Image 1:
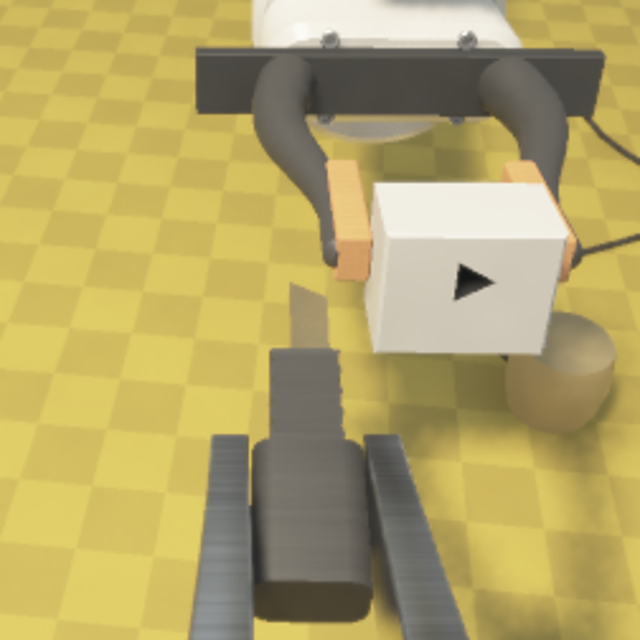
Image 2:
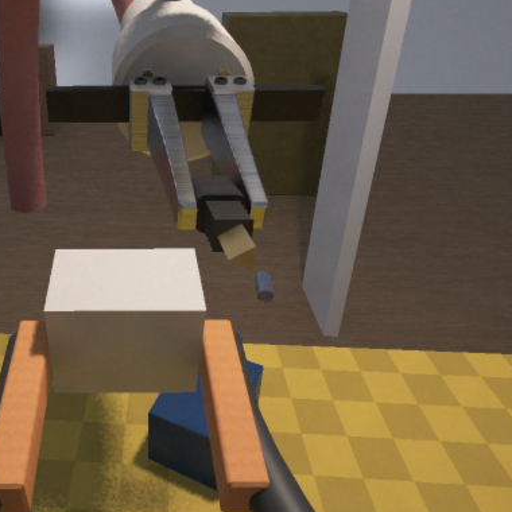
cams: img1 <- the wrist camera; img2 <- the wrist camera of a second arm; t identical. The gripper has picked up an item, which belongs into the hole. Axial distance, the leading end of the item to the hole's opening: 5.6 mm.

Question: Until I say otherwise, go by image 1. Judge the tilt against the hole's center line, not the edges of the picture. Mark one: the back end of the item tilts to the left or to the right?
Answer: left
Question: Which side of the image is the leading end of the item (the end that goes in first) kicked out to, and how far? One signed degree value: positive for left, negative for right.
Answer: -4°
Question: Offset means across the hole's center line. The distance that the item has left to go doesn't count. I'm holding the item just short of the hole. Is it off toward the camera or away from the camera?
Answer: It's off toward the camera.
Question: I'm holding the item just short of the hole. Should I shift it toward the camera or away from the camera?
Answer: I should shift it away from the camera.
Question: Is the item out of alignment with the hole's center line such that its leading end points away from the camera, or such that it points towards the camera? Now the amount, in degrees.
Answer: towards, 14°
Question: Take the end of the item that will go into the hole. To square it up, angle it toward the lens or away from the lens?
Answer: Away from the lens
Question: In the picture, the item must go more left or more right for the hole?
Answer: More right
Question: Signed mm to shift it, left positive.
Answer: -27 mm
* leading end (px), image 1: (301, 296)
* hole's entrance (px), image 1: (469, 282)
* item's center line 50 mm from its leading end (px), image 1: (310, 587)
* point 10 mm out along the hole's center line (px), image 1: (481, 316)
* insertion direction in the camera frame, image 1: [0.02, -0.55, 0.84]
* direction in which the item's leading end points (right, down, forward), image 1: [0.03, -0.75, 0.66]
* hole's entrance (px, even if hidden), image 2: (125, 278)
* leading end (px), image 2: (245, 259)
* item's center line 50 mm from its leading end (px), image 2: (210, 195)
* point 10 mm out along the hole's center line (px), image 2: (125, 250)
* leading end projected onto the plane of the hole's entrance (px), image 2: (251, 276)
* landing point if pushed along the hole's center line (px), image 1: (300, 277)
